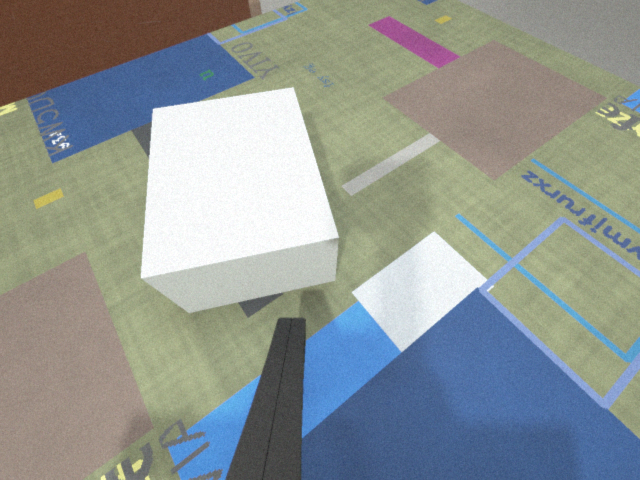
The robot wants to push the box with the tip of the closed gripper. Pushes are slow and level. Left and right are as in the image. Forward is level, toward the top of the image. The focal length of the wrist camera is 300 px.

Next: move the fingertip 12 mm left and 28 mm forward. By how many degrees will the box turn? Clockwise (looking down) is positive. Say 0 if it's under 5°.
0
